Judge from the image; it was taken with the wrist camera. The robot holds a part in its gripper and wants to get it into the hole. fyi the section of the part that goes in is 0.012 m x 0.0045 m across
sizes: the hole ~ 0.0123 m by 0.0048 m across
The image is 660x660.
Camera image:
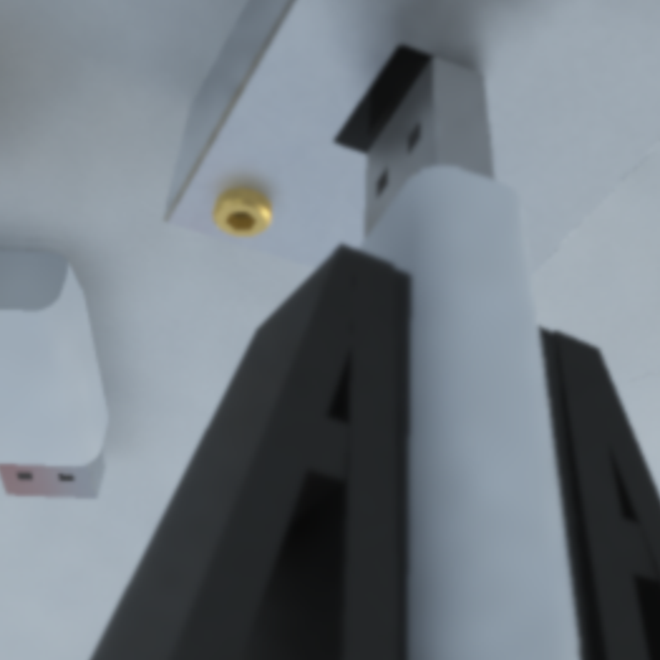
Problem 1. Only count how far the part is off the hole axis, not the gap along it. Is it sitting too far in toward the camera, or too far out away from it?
Too far out away from it
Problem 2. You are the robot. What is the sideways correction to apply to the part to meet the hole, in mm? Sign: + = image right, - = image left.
-2.5 mm
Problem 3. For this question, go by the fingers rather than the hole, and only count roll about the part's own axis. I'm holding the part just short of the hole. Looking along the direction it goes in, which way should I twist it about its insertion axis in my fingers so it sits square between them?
Clockwise
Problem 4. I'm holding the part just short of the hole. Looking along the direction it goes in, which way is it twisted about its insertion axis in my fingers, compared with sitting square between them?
Counterclockwise
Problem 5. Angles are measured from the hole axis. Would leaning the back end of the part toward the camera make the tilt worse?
Yes
